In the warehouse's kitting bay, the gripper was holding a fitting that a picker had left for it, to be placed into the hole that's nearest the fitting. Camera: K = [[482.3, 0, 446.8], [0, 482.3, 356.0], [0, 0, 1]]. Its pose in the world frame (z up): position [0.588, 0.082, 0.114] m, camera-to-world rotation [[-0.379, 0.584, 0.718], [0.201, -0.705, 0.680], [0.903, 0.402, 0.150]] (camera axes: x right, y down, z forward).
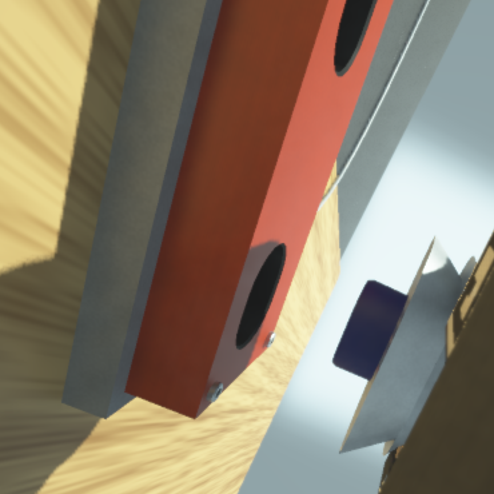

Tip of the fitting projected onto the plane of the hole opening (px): (266, 284)
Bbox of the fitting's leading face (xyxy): [331, 279, 368, 362]

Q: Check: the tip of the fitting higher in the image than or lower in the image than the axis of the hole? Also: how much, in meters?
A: 0.0035 m higher

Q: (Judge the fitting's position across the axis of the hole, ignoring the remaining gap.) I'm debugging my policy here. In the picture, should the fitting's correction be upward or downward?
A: Downward

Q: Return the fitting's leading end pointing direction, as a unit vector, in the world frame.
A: [0.00, 0.00, -1.00]

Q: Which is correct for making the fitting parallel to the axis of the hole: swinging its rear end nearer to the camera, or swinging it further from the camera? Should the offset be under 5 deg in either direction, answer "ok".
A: ok
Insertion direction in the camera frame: [-0.90, -0.40, -0.15]
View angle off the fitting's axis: 87 deg
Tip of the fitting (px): (350, 321)
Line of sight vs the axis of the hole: 77 deg
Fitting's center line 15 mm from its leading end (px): (402, 344)
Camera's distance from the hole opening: 13.5 cm
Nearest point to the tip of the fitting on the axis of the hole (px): (345, 333)
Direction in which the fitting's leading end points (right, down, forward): [-0.90, -0.40, -0.15]

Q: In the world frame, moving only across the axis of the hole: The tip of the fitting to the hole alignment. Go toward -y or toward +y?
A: -y

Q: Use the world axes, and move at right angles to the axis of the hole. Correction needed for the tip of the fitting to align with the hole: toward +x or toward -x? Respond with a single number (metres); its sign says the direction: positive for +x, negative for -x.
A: 0.0035
